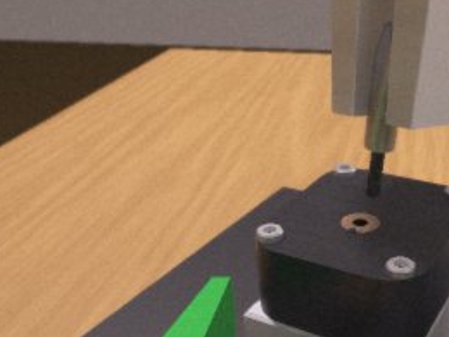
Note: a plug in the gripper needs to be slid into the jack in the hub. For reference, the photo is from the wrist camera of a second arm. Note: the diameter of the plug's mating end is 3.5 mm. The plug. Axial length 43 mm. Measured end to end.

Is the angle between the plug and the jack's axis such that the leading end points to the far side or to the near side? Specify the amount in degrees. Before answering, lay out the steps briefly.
If it were straight, the plug would be seen about 64° from end-on
It's seen about 59° from end-on
Its top leans 64 - 59 = 5° to the near side, so its leading end points to the far side
Answer: Far side, 5°

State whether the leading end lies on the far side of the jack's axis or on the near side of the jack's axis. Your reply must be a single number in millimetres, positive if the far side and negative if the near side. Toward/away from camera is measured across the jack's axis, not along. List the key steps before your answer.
Leading end at [372, 195], jack at [360, 222]
Gap along the axis ≈ 6.5 mm
Pushed straight in, it lands at [371, 217]
Its miss has a component of 5.1 px to the far side
Scale that way ≈ 1.87 px/mm
Offset = 5.1 / 1.87 = 2.7 mm
Answer: 2.7

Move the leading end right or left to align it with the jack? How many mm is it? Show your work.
Leading end at [372, 195], jack at [360, 222]
Gap along the axis ≈ 6.5 mm
Pushed straight in, it lands at [371, 217]
Its miss has a component of 11.1 px right
Scale that way ≈ 3.88 px/mm
Offset = 11.1 / 3.88 = 2.9 mm
Answer: Left, 2.9 mm

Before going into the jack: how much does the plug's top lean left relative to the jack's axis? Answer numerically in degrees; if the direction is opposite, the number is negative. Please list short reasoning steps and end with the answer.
Leading end at [372, 195]
30 mm back along its center line: [388, 82]
If it were straight, that would be at [375, 77]
The difference has a component of 12.4 px right
At about 4.41 px/mm, that's 12.4 / 4.41 = 2.8 mm
Its top leans asin(2.8 / 30) = 5° that way, so its leading end points left
Answer: -5

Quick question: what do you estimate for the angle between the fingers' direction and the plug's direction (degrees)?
15°

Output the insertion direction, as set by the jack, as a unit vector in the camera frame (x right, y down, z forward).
[0.00, 0.87, 0.49]

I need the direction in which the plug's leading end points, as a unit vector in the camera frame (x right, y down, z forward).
[-0.09, 0.82, 0.57]

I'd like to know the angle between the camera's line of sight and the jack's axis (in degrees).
61°
